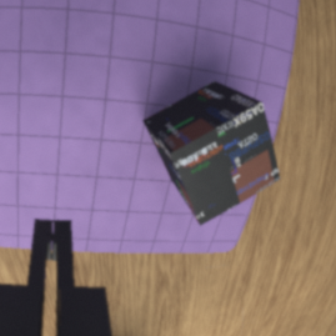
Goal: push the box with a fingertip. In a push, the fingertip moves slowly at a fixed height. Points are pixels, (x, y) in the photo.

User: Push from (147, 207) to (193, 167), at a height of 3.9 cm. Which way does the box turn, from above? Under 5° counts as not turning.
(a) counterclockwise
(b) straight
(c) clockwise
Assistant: b
